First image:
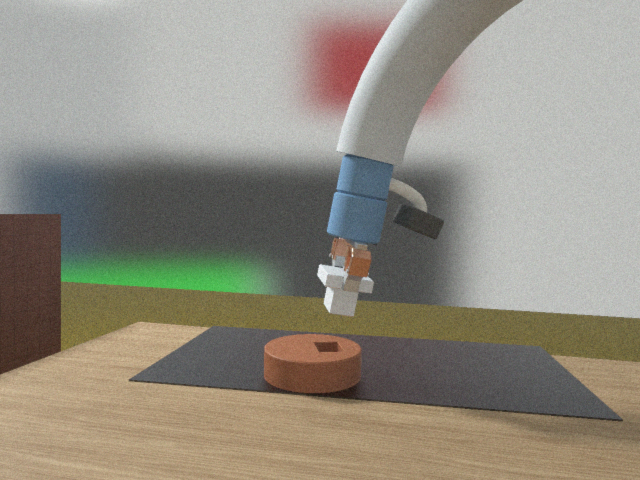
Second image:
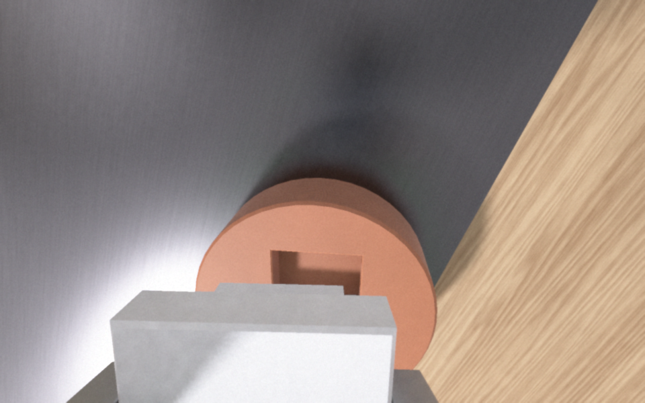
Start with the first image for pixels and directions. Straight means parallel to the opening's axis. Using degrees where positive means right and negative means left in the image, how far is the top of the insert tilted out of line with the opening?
10°
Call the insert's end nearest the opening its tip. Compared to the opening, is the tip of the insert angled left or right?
Left.
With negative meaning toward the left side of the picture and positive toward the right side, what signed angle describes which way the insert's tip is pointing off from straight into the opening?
-10°
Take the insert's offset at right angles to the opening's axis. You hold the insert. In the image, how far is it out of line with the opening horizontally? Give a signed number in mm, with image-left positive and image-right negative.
-9 mm
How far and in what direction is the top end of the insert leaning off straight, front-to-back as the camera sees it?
3° toward the camera
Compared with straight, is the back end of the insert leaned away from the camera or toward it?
Toward the camera
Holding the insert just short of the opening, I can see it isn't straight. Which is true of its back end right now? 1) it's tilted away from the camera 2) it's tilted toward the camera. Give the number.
2
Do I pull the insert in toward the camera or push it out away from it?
Pull it in toward the camera, 9 mm.
